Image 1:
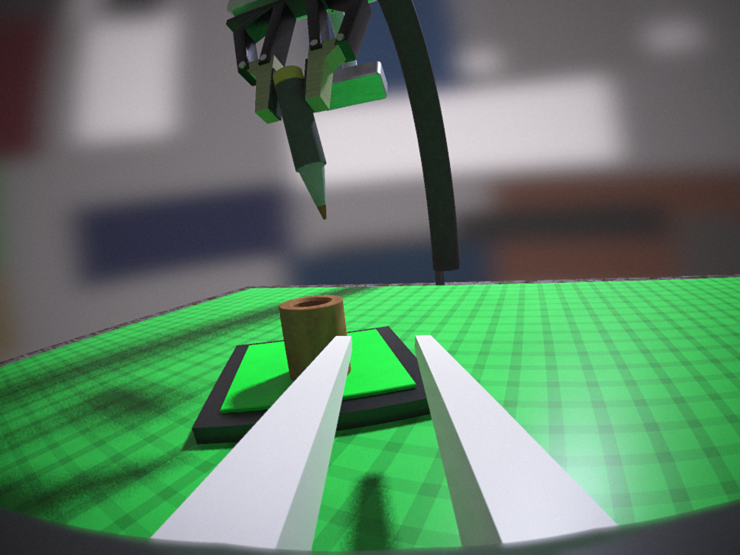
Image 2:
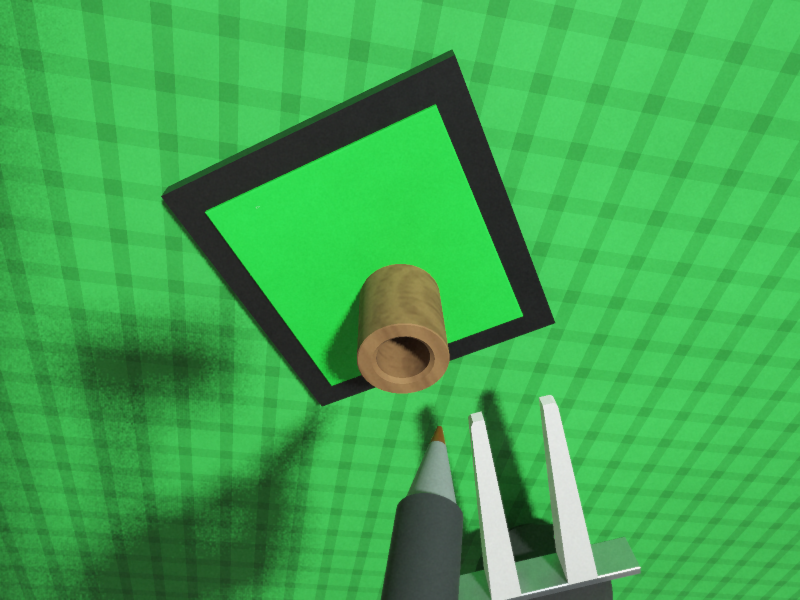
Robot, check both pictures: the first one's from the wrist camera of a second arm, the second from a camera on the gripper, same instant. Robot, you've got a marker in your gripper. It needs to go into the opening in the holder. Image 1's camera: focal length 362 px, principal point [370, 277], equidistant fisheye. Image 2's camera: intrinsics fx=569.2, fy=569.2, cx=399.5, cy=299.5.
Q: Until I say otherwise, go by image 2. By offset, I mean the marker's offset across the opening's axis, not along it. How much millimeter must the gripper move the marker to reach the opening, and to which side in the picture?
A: 10.0 mm to the left
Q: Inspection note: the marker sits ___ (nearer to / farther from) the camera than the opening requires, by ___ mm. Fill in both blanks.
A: Nearer to, 9.3 mm
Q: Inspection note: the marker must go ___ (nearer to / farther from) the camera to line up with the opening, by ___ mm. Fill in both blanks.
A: Farther from, 9.3 mm
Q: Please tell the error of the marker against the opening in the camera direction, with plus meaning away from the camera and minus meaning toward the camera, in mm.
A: -9.3 mm
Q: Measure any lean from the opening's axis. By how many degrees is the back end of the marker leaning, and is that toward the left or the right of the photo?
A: 10°, toward the left.
